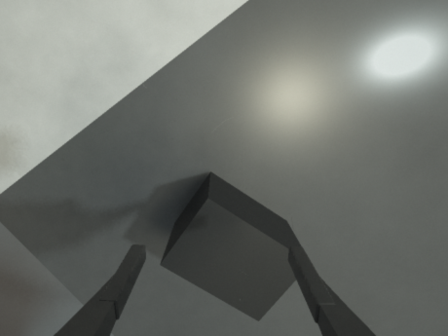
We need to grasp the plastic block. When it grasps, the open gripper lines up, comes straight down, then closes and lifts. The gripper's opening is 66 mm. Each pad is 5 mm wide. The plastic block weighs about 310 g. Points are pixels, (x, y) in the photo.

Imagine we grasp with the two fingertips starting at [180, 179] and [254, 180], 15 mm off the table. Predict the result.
It slips out as the fingers close.
